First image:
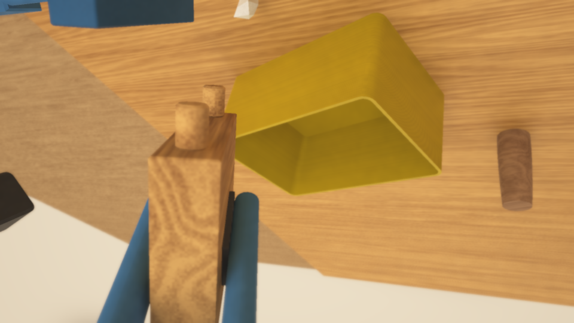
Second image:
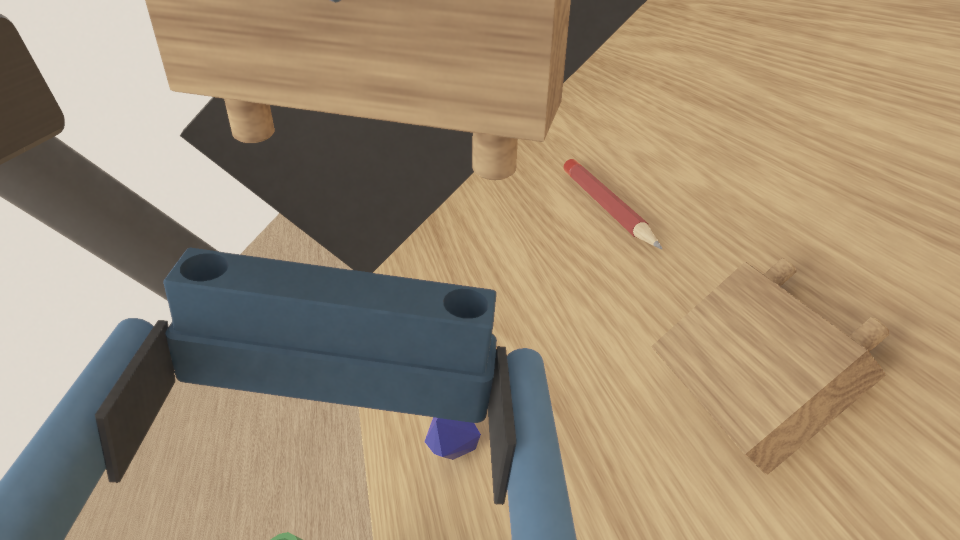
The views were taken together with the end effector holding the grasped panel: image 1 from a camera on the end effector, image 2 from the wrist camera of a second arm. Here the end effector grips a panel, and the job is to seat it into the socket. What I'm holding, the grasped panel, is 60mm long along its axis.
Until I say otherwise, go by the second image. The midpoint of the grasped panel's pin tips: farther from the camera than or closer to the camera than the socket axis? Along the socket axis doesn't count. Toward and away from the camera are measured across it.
Farther
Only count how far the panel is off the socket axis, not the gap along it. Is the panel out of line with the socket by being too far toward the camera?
No
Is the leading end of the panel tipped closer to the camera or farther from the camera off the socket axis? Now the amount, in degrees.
Closer, 0.9°
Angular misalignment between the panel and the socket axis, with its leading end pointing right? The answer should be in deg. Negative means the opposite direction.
5.5
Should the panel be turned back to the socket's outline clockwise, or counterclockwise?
counterclockwise
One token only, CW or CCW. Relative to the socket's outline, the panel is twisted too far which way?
CW
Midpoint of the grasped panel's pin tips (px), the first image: [205, 92]
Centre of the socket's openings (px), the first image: [139, 23]
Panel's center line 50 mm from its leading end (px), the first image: [201, 253]
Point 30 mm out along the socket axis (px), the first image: [146, 132]
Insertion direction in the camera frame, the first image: [0.06, -0.94, -0.35]
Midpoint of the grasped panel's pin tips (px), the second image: [369, 152]
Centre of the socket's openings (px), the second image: [335, 285]
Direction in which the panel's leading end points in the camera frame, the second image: [-0.01, 0.79, 0.61]
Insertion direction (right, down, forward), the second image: [-0.11, 0.79, 0.61]
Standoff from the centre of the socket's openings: 17.5 mm
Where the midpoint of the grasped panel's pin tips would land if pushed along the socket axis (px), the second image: [368, 232]
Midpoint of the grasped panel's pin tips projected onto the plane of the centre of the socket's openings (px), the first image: [204, 27]
